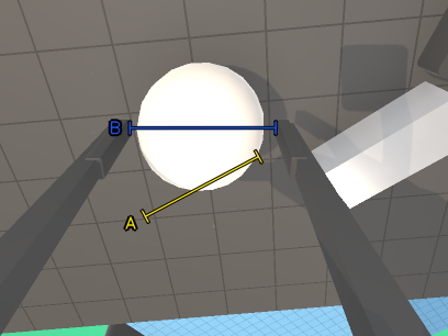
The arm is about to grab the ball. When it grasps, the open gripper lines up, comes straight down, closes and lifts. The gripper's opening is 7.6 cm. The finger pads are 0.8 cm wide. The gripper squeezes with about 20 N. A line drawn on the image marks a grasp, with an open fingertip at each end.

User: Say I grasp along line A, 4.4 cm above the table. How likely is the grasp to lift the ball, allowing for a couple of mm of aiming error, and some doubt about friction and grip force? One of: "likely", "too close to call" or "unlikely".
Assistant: unlikely
